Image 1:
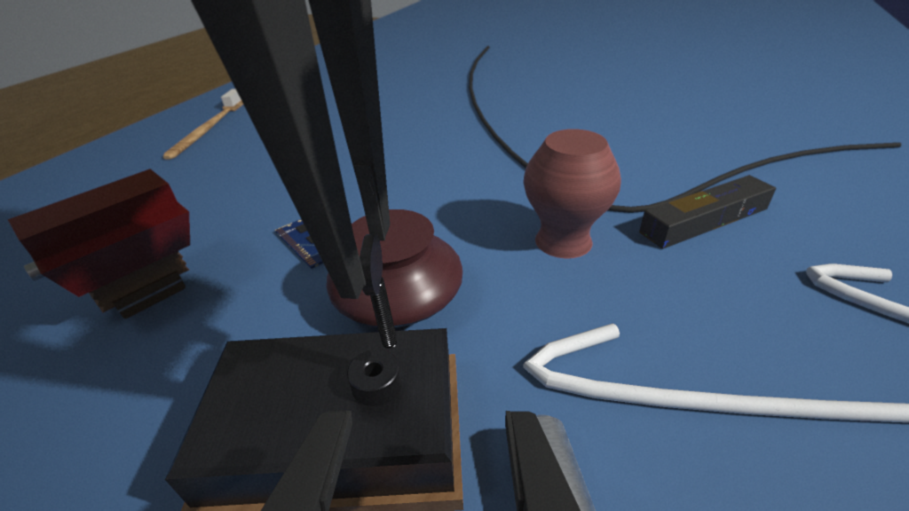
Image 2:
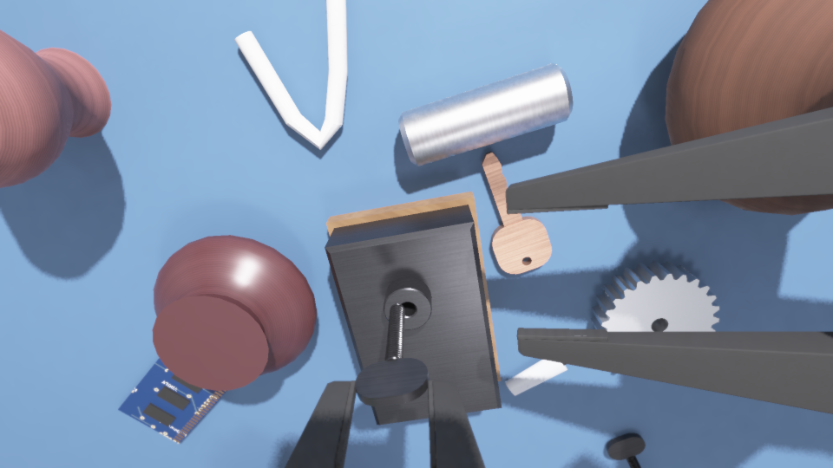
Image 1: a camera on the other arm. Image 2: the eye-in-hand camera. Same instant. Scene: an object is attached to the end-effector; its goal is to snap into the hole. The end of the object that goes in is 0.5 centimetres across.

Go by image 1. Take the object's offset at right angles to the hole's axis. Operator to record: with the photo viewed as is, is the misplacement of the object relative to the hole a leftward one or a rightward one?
Rightward
